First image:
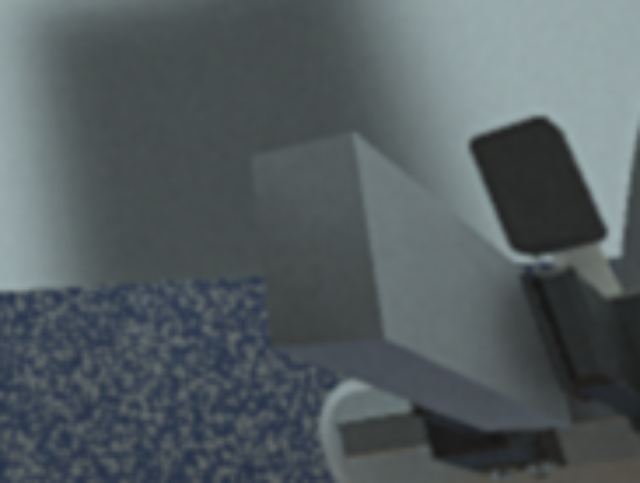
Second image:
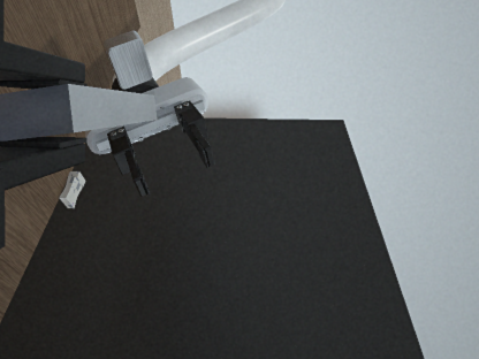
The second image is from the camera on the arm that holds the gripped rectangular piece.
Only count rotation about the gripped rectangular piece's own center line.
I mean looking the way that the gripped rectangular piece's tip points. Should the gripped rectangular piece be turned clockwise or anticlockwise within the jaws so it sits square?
Clockwise

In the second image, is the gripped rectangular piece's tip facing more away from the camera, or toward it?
Away

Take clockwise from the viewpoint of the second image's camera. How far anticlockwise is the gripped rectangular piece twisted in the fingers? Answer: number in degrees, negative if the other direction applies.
6.9
